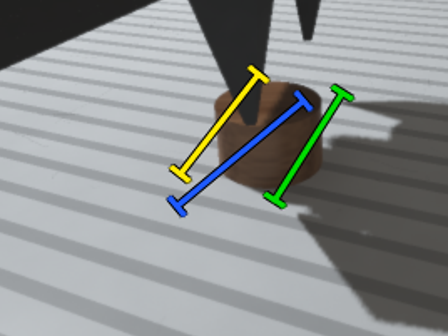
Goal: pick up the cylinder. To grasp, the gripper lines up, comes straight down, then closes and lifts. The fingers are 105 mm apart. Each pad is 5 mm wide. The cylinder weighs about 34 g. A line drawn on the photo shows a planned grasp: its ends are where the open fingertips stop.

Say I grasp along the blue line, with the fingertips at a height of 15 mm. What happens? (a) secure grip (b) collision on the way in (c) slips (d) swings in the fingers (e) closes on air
a
